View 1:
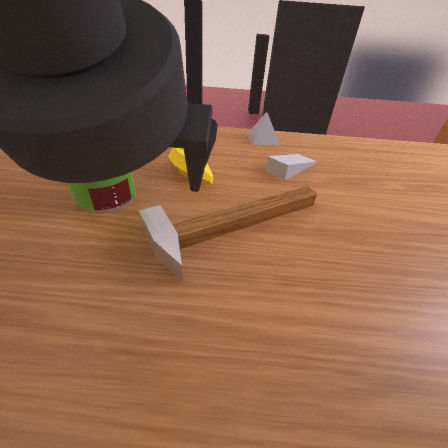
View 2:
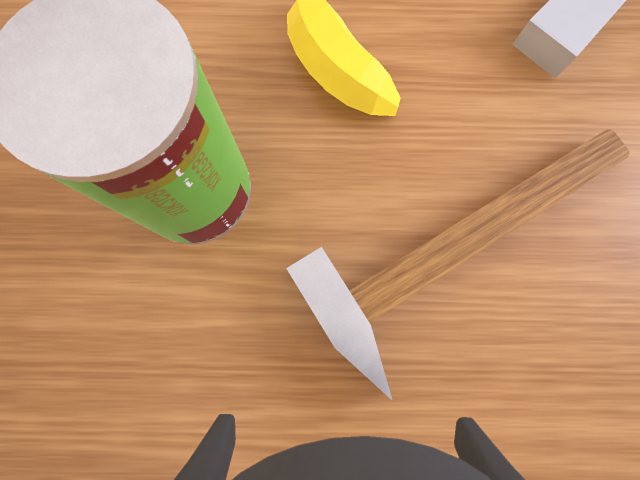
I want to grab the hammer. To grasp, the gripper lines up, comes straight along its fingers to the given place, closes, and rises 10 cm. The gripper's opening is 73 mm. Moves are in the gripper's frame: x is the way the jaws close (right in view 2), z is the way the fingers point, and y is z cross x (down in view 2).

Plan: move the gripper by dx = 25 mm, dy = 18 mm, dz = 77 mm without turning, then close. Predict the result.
It's held firmly, and lifts cleanly.
